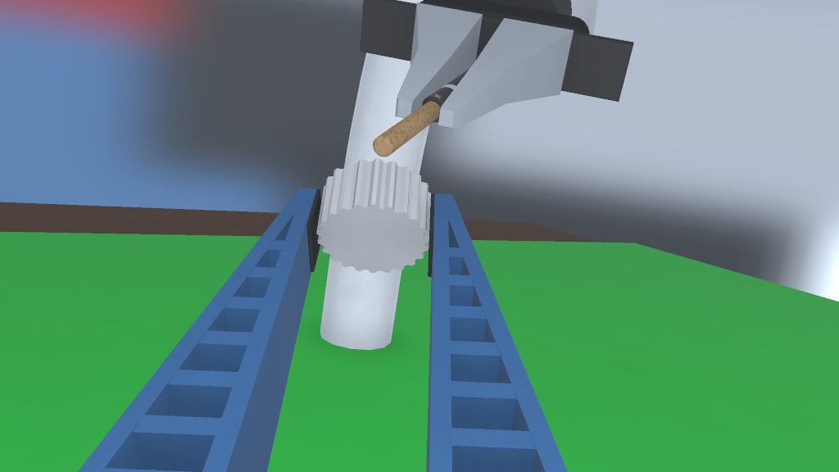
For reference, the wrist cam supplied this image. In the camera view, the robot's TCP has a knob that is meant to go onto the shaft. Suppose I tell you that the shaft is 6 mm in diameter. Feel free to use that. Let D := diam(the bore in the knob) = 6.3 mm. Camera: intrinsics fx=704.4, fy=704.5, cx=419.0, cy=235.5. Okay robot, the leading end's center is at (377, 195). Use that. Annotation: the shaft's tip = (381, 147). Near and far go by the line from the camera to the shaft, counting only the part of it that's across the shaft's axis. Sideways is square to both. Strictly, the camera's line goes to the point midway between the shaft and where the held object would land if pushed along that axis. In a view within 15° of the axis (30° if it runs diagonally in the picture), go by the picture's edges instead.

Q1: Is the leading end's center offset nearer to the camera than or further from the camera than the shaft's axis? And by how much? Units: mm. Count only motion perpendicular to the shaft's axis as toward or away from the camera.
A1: 5 mm nearer
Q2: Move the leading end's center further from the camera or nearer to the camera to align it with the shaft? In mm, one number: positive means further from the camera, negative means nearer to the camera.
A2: +5
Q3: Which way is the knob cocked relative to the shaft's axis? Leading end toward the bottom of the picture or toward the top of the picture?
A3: up
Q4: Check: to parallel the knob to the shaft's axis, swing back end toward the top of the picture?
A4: yes
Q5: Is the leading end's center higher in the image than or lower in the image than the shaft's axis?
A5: lower
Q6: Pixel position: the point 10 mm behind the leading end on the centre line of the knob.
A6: (374, 228)
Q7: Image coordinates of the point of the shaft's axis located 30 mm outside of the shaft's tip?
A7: (326, 187)
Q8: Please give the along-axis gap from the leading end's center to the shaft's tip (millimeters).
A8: 23
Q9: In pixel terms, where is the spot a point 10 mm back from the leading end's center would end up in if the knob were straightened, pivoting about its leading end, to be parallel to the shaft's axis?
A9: (358, 212)
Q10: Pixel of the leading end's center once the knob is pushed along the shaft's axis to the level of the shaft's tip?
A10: (415, 163)
